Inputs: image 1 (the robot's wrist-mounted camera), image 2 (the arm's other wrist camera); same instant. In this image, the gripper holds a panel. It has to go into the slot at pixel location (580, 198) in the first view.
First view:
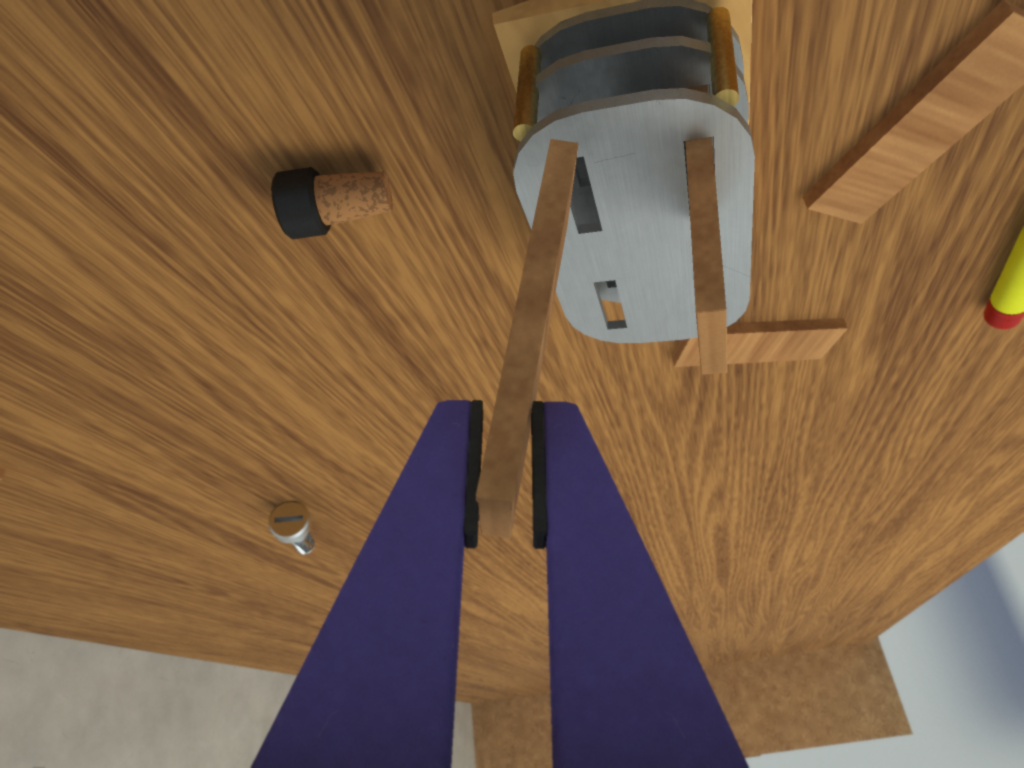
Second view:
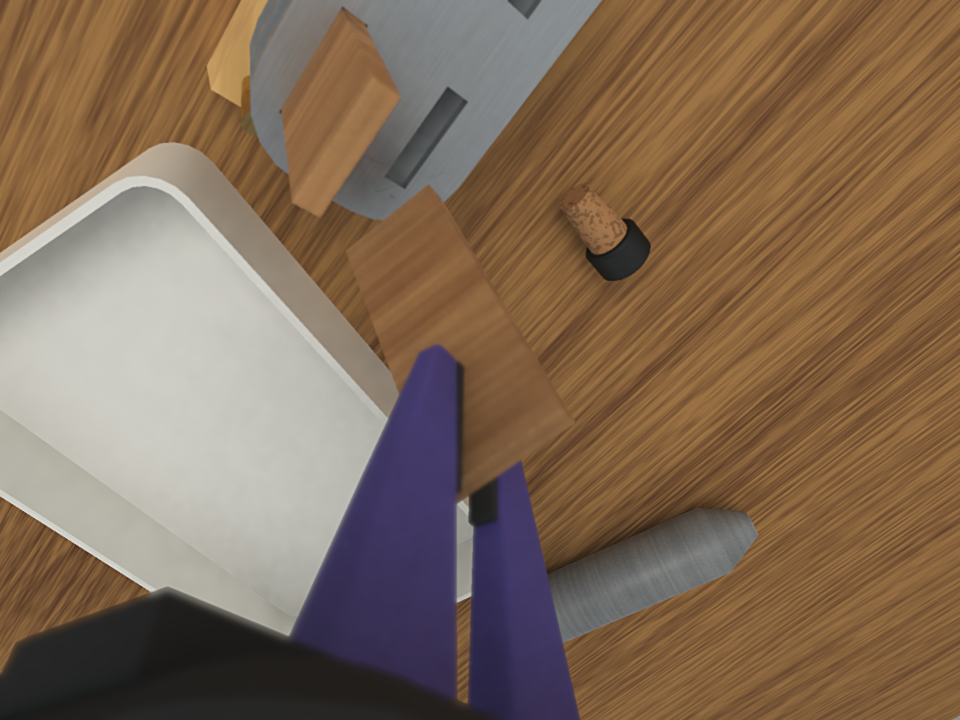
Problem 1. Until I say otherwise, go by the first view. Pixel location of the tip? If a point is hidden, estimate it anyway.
[559, 184]
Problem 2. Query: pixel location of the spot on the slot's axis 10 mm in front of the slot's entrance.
[579, 232]
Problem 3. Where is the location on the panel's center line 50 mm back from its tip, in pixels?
[516, 408]
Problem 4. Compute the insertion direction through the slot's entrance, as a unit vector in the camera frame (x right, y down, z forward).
[0.06, -0.89, 0.45]
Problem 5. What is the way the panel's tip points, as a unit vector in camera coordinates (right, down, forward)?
[0.17, -0.89, 0.42]
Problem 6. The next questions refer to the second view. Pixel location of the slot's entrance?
[425, 140]
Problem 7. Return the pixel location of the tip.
[393, 224]
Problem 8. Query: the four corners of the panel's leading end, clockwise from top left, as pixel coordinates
[345, 250], [428, 183], [441, 198], [360, 263]
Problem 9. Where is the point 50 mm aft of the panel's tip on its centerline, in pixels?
[465, 374]
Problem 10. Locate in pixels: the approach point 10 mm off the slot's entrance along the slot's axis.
[434, 157]
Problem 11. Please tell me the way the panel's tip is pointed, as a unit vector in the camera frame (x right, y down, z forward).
[-0.35, -0.68, 0.65]
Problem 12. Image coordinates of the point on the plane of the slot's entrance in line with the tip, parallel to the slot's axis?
[385, 200]
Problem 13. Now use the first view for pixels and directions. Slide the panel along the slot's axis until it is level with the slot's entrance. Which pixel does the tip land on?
[562, 141]
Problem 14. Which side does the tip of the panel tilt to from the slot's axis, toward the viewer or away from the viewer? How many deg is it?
Toward, 1°
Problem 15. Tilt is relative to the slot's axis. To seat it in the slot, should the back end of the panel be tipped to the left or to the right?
right
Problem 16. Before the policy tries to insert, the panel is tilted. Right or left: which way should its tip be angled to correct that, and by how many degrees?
Left, 6 degrees
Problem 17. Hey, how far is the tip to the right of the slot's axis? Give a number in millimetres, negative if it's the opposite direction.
-4.7
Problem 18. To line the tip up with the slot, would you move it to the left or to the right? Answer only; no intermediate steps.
Right
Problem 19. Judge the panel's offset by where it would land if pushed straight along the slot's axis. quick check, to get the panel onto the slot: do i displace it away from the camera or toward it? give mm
away from the camera, 17.0 mm
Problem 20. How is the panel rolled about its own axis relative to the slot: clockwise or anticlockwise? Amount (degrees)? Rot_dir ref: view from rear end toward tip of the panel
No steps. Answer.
Clockwise, 17°
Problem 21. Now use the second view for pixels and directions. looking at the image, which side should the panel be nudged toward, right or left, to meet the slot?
right
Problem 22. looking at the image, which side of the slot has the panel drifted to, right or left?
left
